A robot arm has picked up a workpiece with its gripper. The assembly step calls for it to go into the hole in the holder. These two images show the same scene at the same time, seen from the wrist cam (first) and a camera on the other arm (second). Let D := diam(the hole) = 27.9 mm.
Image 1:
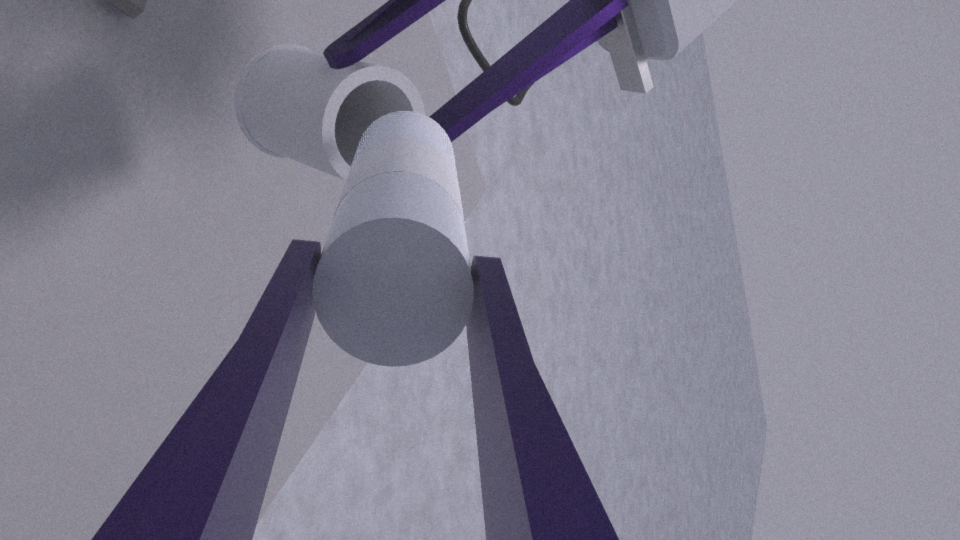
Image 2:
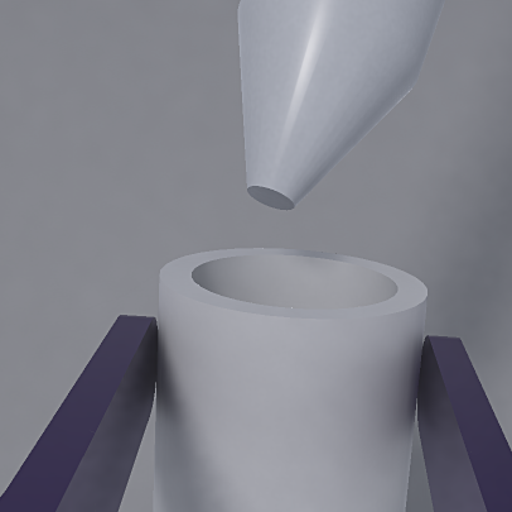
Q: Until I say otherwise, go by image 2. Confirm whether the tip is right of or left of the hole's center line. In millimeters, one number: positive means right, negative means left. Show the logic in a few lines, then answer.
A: Tip at (270, 198), hole at (295, 279)
Gap along the axis ≈ 11.2 mm
Pushed straight in, it lands at (266, 281)
Its miss has a component of 29.7 px left
Scale that way ≈ 7.48 px/mm
Offset = 29.7 / 7.48 = 4.0 mm
=> -4.0

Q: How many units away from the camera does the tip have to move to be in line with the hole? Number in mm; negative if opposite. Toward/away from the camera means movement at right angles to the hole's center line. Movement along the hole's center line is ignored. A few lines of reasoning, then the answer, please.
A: Image 2: tip at (270, 198), hole at (295, 279)
Image 1: tip at (407, 141), hole at (376, 127)
Let g be the gap along the axis, d the offset away from image 2's camera, and s the offset to the right in image 2
s ≈ -4.0 mm
In image 2 it looks 10.3 mm out along the axis: 0.97 g + 0.25 d = 10.3
In image 1 it looks 1.2 mm across the axis (down is positive): 0.75 d - 0.66 s = 1.2
Solving: g = 11.1 mm, d = -1.9 mm
=> 1.9

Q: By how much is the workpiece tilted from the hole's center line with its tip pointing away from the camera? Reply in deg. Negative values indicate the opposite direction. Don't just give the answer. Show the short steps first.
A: If it were straight, the workpiece would be seen about 79° from end-on
It's seen about 110° from end-on
Its back end leans 110 - 79 = 31° farther from the camera, so its tip points closer to the camera
=> -31

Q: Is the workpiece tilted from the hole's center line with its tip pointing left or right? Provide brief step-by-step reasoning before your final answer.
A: Tip at (270, 198)
20 mm back along its center line: (320, 67)
If it were straight, that would be at (279, 39)
The difference has a component of 42.3 px right
At about 7.74 px/mm, that's 42.3 / 7.74 = 5.5 mm
Its back end leans asin(5.5 / 20) = 16° that way, so its tip points left
=> Left
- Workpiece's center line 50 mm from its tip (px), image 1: (403, 185)
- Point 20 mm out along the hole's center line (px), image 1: (414, 139)
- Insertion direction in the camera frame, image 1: [-0.62, -0.28, 0.73]
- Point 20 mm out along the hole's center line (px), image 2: (305, 131)
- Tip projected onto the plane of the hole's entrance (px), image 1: (386, 135)

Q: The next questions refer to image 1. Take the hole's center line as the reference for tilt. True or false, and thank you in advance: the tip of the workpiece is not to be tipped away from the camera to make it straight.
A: True

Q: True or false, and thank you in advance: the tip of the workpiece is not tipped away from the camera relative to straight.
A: False

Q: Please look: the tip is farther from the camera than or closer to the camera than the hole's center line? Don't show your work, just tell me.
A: Farther

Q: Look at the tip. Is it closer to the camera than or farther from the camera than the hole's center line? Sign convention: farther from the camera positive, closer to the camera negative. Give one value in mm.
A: 4.2

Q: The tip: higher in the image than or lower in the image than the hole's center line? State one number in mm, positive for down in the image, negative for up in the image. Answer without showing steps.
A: 1.2

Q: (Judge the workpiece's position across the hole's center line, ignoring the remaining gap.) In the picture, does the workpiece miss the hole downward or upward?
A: It misses downward in the picture.
